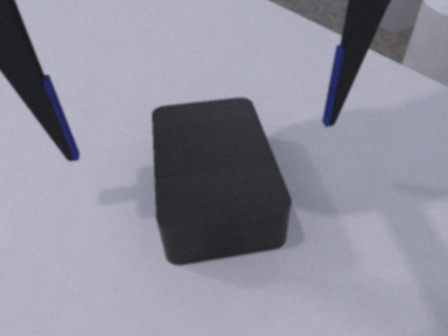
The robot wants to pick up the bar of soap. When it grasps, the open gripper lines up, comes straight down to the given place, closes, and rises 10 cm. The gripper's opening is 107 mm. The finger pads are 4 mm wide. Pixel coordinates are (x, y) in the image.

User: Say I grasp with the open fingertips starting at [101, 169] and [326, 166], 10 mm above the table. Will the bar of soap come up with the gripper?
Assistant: Yes
